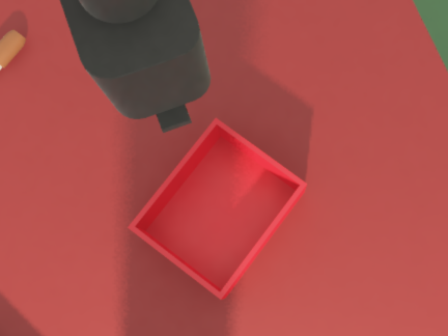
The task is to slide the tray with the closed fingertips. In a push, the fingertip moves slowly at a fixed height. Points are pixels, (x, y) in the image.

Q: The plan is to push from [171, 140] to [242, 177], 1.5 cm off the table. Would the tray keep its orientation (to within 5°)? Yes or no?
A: No
